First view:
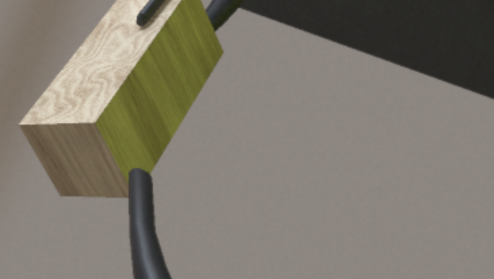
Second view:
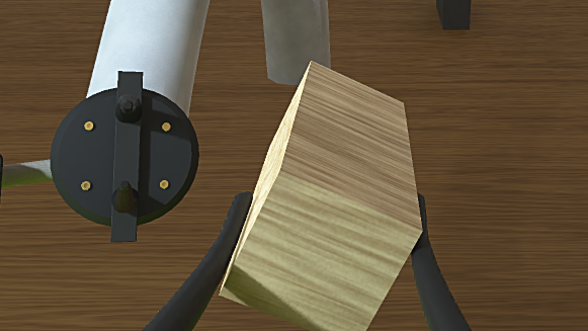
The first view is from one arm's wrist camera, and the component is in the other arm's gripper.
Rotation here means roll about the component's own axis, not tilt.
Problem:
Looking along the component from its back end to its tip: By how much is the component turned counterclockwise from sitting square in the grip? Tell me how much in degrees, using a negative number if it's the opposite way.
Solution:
-26.4

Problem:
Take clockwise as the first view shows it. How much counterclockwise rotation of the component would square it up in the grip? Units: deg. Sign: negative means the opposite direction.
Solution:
-26.4

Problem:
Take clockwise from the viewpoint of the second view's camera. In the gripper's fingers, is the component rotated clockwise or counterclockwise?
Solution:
clockwise

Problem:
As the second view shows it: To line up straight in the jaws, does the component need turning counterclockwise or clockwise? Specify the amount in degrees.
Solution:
counterclockwise, 26.4°
